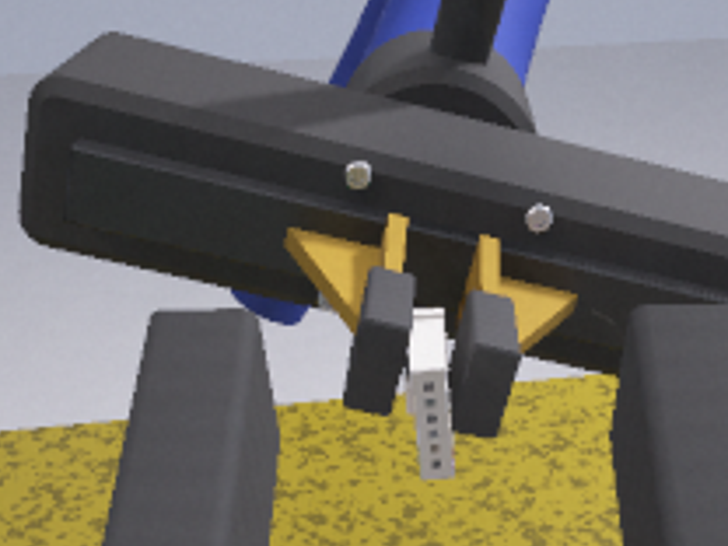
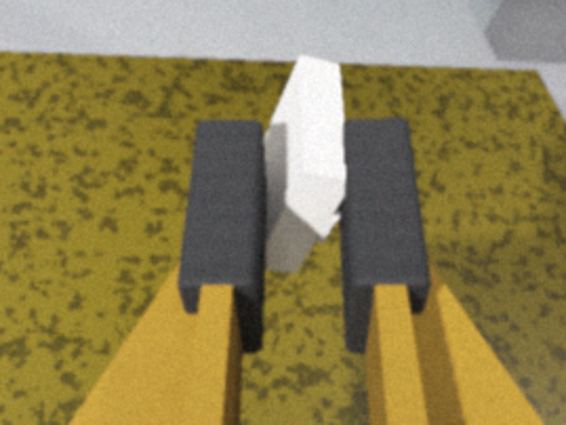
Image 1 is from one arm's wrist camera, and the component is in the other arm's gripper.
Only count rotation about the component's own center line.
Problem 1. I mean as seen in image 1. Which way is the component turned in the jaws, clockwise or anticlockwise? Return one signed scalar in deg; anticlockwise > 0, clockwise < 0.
19
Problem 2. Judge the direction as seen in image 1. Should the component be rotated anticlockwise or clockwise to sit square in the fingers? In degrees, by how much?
19° clockwise
